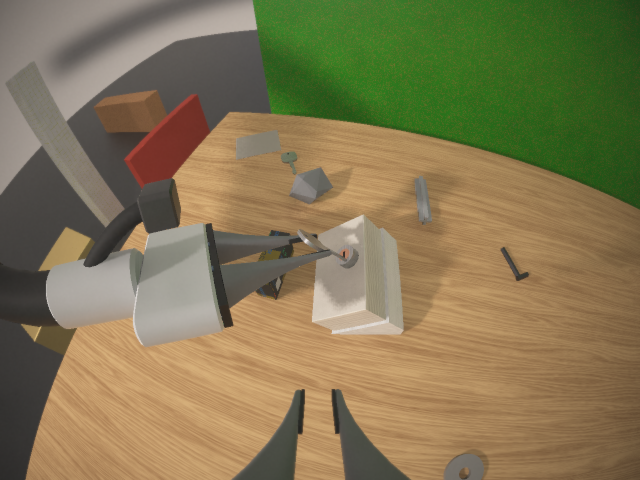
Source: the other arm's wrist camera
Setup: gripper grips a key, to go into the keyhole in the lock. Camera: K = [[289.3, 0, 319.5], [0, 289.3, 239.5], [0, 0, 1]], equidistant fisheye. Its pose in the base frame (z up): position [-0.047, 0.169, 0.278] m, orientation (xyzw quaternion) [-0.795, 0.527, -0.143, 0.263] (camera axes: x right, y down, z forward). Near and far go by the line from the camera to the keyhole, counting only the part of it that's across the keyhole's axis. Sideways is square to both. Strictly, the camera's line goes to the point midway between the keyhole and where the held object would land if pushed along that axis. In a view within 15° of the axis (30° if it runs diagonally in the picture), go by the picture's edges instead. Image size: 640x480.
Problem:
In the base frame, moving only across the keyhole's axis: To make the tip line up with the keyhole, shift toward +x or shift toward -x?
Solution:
+x

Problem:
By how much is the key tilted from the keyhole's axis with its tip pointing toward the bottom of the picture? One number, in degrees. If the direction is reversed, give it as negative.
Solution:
-4.4

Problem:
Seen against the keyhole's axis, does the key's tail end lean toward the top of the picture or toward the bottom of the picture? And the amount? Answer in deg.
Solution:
down, 4.4°

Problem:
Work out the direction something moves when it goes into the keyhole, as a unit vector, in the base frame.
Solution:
[0.21, -0.57, -0.79]

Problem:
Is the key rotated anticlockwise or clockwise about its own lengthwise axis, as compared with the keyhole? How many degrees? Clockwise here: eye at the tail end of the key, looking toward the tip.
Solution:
Hard to tell from this view: somewhere between 2.0° anticlockwise and 53.0° anticlockwise. A closer look or another angle would help.

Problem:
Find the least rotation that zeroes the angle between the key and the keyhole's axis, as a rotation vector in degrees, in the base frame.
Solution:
[3, 3, -1]

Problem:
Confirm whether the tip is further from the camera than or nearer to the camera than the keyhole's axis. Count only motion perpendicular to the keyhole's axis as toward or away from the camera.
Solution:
nearer

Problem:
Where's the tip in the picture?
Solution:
(346, 260)

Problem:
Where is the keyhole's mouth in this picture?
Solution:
(344, 254)

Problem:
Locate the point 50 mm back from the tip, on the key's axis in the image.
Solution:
(305, 237)

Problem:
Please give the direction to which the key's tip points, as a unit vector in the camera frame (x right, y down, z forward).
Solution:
[0.70, 0.40, 0.59]

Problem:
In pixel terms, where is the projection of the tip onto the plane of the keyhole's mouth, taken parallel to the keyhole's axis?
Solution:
(346, 260)
